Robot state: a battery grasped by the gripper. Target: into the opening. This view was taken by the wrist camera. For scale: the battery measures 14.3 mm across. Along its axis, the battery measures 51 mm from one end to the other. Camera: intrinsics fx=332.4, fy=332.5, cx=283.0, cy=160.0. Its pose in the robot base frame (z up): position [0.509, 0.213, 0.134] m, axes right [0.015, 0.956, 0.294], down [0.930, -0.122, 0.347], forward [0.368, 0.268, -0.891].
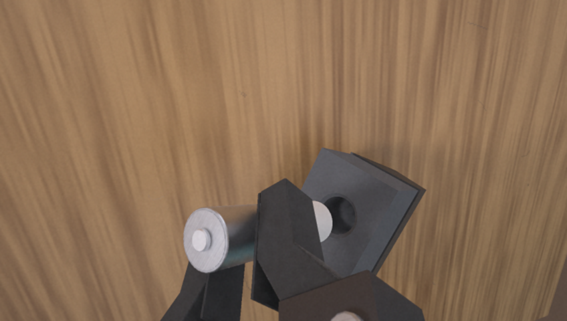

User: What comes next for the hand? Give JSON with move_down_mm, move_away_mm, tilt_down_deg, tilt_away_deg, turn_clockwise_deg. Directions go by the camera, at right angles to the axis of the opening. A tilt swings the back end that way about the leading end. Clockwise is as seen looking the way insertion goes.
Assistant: {"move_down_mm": -0.9, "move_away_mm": -0.3, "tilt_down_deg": 0, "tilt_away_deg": 0, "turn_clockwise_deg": 0}
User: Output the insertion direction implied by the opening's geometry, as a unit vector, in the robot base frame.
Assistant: [0.38, 0.75, -0.55]
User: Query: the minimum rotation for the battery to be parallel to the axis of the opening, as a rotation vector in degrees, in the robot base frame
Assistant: [0, 0, 0]
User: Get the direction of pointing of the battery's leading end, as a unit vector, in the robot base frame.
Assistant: [0.38, 0.75, -0.55]
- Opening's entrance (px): x=335, y=215
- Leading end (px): x=313, y=221
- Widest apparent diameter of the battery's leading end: 42 px
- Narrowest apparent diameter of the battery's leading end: 36 px
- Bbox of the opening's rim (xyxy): [319, 196, 353, 234]
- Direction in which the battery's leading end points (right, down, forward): [0.56, 0.07, 0.83]
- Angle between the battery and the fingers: 57°
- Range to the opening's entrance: 13.2 cm
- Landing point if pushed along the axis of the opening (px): x=335, y=218
